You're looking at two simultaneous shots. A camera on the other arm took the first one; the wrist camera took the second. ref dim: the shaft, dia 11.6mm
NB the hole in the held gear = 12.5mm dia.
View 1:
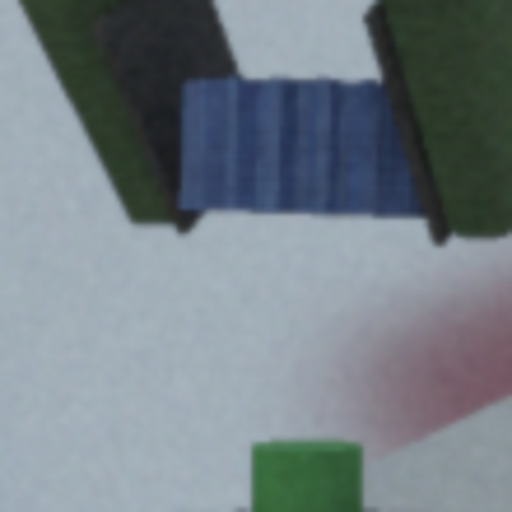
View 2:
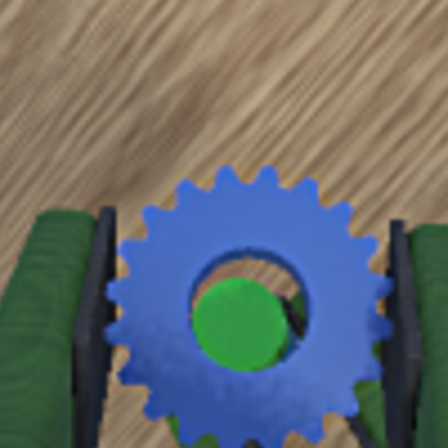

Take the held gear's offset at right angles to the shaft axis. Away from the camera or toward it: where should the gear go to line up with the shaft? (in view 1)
Away from it

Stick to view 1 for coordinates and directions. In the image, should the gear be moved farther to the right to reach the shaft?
No

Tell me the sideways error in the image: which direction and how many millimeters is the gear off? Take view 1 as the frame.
Right, 1.9 mm

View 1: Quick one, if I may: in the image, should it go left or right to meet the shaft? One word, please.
left

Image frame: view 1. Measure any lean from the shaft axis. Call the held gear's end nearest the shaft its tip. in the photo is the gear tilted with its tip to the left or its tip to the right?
left

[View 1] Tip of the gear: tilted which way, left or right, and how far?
2° to the left

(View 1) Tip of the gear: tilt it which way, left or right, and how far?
2° to the right
